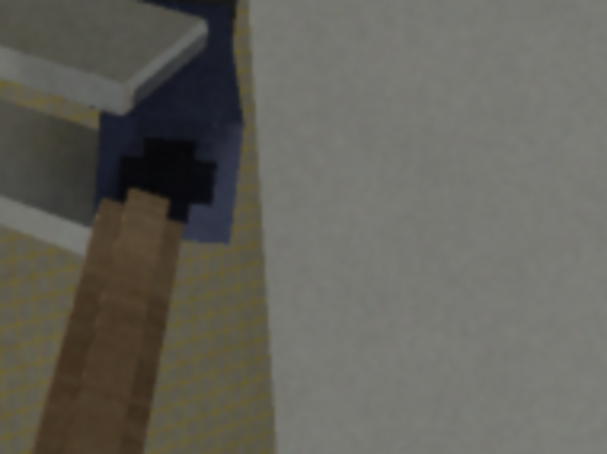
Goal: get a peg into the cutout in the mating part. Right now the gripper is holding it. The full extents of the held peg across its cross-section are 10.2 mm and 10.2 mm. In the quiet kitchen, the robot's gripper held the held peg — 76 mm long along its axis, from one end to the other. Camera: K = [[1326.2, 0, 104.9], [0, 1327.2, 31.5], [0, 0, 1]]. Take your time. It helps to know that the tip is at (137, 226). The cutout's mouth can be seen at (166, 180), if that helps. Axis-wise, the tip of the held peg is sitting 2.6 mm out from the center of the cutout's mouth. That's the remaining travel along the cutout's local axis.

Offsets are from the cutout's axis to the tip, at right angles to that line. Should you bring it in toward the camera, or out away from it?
In toward the camera
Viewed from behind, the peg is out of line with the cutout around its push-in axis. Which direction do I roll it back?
Counterclockwise
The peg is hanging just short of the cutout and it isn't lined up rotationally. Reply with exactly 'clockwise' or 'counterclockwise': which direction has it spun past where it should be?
clockwise
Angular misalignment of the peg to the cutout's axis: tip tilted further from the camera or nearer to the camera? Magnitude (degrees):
4° nearer
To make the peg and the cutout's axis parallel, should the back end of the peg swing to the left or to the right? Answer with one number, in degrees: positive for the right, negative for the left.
8
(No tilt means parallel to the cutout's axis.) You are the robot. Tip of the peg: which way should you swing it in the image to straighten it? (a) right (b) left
b
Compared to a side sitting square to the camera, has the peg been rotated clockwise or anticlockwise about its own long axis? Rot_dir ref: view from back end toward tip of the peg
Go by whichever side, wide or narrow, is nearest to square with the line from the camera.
clockwise
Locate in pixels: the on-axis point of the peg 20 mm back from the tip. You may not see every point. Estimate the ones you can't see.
(111, 341)
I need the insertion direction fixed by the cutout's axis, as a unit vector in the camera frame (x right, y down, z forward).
[0.03, -0.43, 0.90]
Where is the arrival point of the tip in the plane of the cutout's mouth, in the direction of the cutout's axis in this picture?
(137, 214)
